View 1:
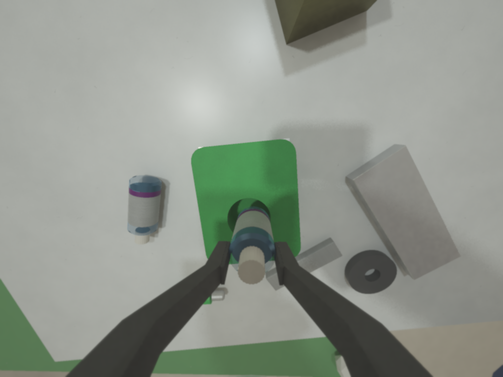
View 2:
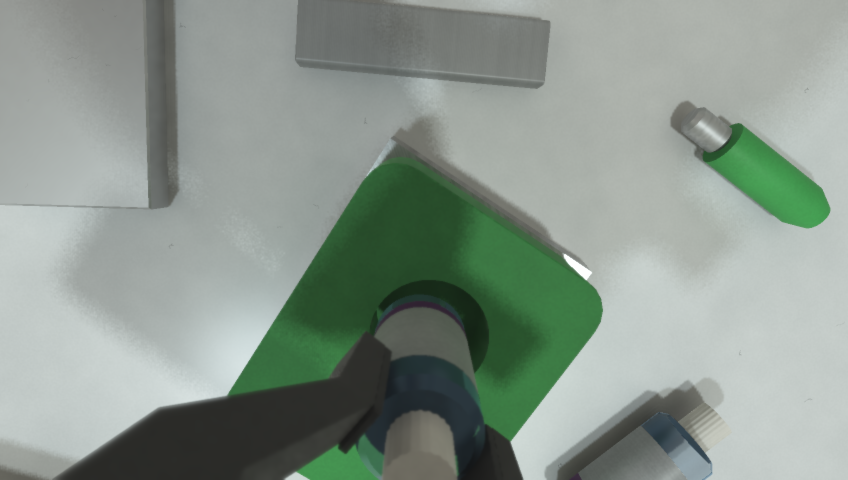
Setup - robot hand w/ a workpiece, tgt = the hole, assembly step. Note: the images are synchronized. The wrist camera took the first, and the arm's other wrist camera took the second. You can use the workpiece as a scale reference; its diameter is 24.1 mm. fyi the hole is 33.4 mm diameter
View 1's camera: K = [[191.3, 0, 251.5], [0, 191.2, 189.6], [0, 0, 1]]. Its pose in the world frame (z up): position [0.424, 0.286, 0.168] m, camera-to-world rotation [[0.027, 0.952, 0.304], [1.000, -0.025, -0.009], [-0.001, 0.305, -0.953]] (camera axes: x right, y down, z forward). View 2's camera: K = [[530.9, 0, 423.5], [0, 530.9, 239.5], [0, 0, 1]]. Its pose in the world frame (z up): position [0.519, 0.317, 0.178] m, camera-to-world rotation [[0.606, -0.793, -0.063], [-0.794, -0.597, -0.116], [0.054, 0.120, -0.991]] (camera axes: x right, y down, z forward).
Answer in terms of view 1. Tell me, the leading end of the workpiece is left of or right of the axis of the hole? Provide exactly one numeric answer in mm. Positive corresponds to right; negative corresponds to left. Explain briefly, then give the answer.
Leading end at (253, 221), hole at (249, 219)
Gap along the axis ≈ 3.6 mm
Pushed straight in, it lands at (253, 219)
Its miss has a component of 4.4 px right
Scale that way ≈ 1.31 px/mm
Offset = 4.4 / 1.31 = 3.4 mm
Final answer: 3.4
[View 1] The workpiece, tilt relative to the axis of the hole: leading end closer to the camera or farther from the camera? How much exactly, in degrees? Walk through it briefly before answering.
If it were straight, the workpiece would be seen about 21° from end-on
It's seen about 21° from end-on
Its rear end leans 21 - 21 = 0°
Final answer: 0 degrees
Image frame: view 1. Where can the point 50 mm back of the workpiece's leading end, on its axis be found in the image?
(252, 258)
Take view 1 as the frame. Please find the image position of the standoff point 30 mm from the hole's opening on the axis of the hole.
(247, 236)
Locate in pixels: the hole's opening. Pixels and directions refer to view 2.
(429, 337)
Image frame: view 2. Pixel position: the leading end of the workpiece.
(420, 334)
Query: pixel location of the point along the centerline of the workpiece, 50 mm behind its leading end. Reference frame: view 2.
(419, 443)
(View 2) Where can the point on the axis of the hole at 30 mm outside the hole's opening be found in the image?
(430, 389)
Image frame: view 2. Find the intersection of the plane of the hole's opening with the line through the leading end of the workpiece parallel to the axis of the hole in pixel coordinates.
(420, 329)
